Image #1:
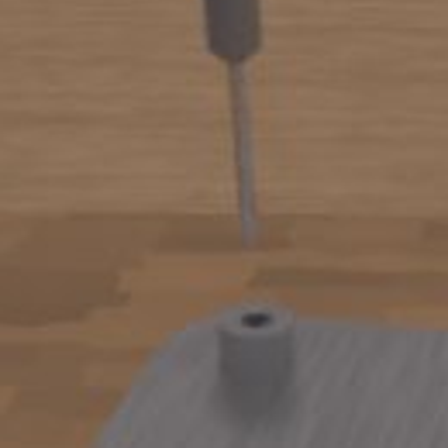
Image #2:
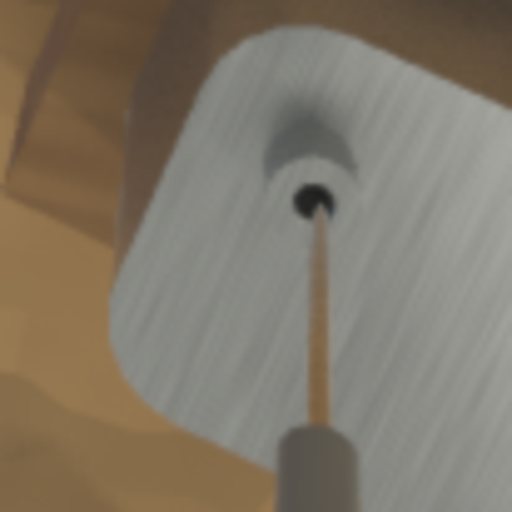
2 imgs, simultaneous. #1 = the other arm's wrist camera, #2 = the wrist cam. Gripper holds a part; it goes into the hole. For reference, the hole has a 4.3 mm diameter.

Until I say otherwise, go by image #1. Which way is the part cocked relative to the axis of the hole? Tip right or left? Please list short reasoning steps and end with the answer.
Tip at [250, 249]
30 mm back along its center line: [234, 43]
If it were straight, that would be at [247, 27]
The difference has a component of 12.5 px left
At about 8.17 px/mm, that's 12.5 / 8.17 = 1.5 mm
Its back end leans asin(1.5 / 30) = 3° that way, so its tip points right
=> Right
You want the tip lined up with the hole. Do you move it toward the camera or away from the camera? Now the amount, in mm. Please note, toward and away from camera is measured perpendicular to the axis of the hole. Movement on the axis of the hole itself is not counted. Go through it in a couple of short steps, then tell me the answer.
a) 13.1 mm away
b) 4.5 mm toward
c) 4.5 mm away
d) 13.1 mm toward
Image #1: tip at [250, 249], hole at [256, 319]
Image #2: tip at [320, 204], hole at [314, 203]
Let g be the gap along the axis, d the offset away from image #1's camera, and s the offset to the right in image #1
s ≈ -0.5 mm
In image #1 it looks 9.0 mm out along the axis: 0.9 g + 0.44 d = 9.0
In image #2 it looks 0.0 mm out along the axis: 0.5 g - 0.84 d + 0.22 s = 0.0
Solving: g = 7.8 mm, d = 4.5 mm
=> b
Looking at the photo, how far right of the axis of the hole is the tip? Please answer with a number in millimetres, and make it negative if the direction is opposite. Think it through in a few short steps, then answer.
Tip at [250, 249], hole at [256, 319]
Gap along the axis ≈ 7.9 mm
Pushed straight in, it lands at [251, 304]
Its miss has a component of 4.2 px left
Scale that way ≈ 7.69 px/mm
Offset = 4.2 / 7.69 = 0.5 mm
=> -0.5
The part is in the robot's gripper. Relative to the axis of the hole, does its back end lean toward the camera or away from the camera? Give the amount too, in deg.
10° toward
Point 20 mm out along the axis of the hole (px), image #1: [253, 174]
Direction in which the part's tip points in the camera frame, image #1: [0.03, 0.87, 0.50]
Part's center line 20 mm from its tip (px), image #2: [319, 364]
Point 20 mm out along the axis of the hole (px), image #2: [328, 325]
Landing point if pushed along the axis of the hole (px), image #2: [315, 161]
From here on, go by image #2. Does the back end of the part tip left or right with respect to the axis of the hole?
Left
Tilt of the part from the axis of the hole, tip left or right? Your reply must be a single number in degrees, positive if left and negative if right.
-5
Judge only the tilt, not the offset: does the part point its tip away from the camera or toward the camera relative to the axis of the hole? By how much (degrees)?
9° toward
